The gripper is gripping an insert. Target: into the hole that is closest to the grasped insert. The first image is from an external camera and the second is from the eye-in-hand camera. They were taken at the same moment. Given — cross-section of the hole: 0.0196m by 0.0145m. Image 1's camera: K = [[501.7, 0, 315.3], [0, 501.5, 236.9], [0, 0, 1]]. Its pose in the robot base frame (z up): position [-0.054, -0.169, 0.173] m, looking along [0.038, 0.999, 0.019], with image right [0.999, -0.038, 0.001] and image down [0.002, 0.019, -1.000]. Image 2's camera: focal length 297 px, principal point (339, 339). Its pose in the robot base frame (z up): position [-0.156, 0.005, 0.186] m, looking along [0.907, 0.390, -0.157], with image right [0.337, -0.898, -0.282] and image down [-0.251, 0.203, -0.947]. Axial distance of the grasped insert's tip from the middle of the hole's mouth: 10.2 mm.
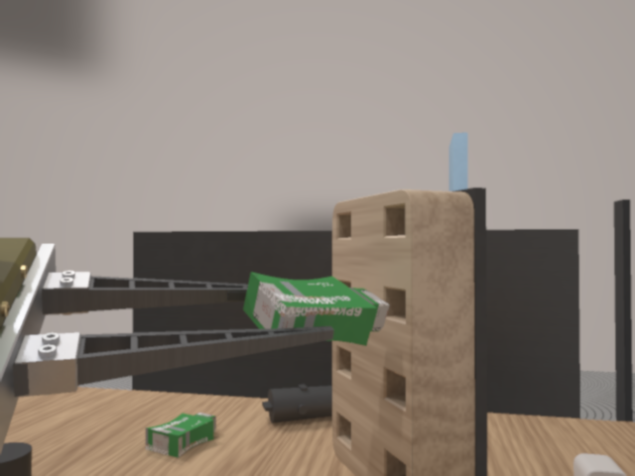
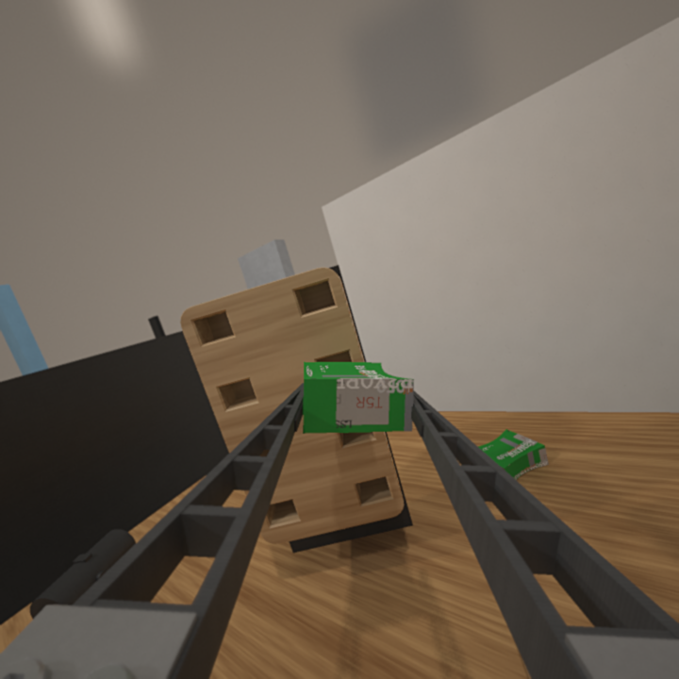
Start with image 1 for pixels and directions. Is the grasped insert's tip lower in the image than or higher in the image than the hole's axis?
Lower
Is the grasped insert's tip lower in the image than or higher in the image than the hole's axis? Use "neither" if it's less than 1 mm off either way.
Lower
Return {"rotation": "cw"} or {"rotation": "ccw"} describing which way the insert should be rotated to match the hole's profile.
{"rotation": "ccw"}
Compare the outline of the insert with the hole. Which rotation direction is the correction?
Counterclockwise
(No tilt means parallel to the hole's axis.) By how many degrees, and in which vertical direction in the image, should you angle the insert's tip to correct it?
3° up
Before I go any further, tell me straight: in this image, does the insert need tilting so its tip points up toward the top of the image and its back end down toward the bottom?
Yes
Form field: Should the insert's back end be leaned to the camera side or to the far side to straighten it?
The back end should be leaned 11° to the far side.
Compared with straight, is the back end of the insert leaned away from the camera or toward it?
Toward the camera
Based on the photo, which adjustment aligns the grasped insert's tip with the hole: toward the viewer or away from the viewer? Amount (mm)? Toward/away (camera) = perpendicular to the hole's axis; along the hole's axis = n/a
1.2 mm away
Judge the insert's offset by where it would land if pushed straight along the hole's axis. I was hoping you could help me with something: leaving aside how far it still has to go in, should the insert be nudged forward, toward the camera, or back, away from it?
back
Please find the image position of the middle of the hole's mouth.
(394, 304)
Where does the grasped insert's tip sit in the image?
(377, 309)
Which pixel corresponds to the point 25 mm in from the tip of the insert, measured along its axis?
(333, 309)
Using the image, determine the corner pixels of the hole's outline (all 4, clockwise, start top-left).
(384, 288), (404, 291), (404, 322), (384, 316)
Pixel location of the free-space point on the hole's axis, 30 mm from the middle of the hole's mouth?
(338, 307)
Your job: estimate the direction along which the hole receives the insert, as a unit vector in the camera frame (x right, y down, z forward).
[0.93, 0.01, 0.36]
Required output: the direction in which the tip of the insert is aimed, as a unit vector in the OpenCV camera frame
[0.85, 0.08, 0.51]
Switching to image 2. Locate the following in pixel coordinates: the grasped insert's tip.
(338, 374)
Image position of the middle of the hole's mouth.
(335, 367)
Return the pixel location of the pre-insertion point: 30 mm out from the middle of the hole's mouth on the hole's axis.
(333, 384)
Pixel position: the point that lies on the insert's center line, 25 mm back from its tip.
(345, 384)
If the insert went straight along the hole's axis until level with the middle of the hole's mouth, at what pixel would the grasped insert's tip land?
(339, 369)
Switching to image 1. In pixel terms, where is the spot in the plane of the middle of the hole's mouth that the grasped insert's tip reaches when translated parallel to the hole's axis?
(395, 308)
